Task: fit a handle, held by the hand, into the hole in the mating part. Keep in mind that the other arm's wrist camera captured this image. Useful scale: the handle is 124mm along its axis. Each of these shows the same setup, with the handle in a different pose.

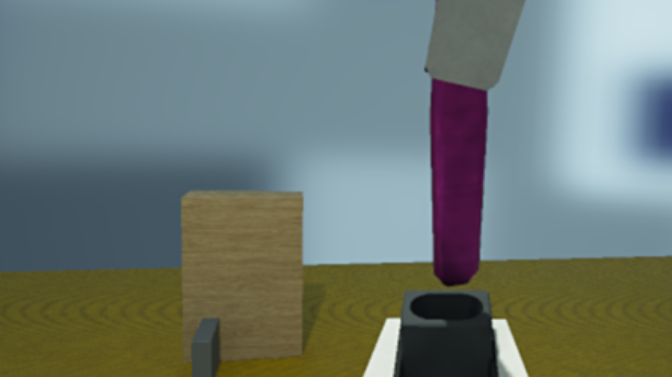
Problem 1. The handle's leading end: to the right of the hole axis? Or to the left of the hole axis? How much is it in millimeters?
right, 1.9 mm

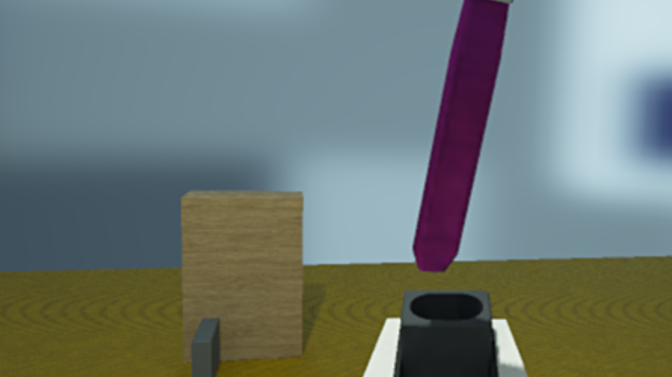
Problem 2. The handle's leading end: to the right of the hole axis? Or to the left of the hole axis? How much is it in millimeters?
left, 3.1 mm

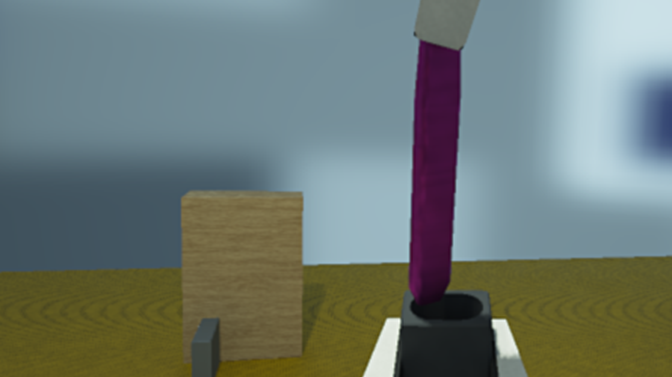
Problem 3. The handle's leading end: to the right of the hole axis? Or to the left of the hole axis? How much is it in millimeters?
left, 3.7 mm

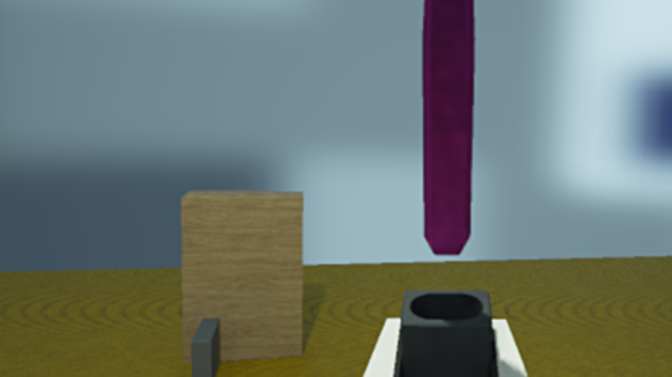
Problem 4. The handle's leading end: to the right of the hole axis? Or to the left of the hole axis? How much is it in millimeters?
0.0 mm

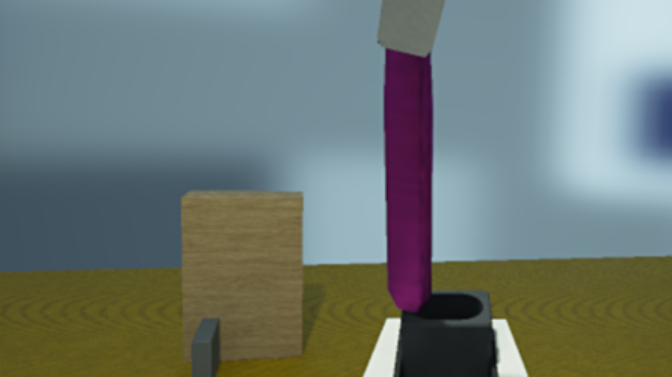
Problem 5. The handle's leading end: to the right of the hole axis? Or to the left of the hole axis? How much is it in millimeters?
left, 7.7 mm

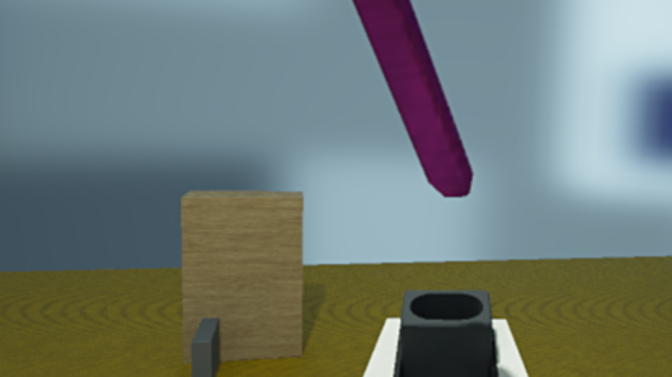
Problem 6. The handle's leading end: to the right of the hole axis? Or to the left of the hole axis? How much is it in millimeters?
right, 1.8 mm

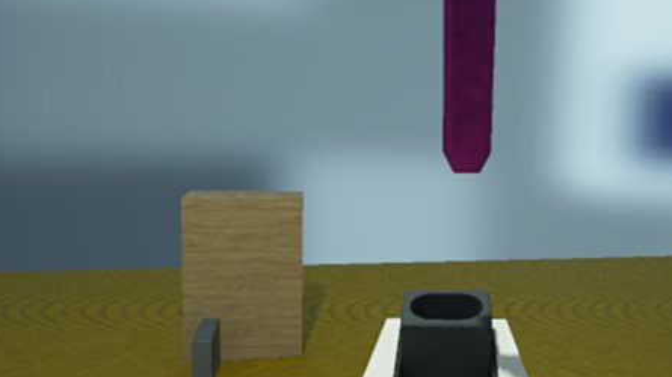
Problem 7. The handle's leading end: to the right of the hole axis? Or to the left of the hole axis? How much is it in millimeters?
right, 3.7 mm
